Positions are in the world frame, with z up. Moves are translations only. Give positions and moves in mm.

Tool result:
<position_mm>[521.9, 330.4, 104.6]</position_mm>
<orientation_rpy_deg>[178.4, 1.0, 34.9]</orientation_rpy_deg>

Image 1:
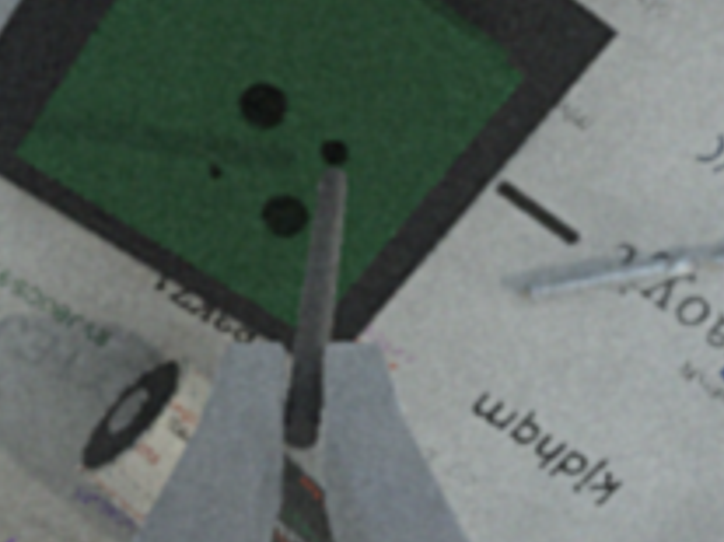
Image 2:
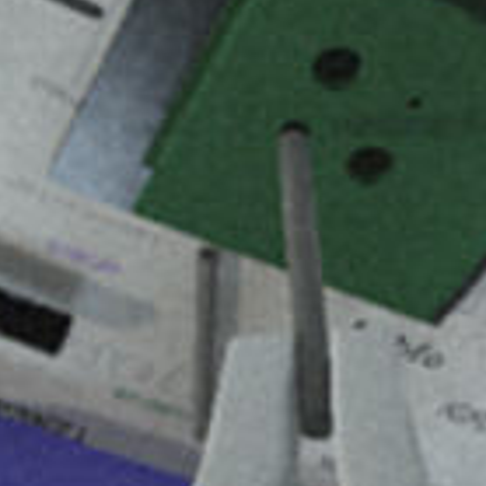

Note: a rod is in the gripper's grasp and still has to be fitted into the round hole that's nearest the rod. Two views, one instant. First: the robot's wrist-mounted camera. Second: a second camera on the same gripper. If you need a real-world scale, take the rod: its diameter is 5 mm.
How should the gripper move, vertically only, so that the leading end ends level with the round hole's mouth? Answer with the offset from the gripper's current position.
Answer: [0.0, 0.0, -6.2]
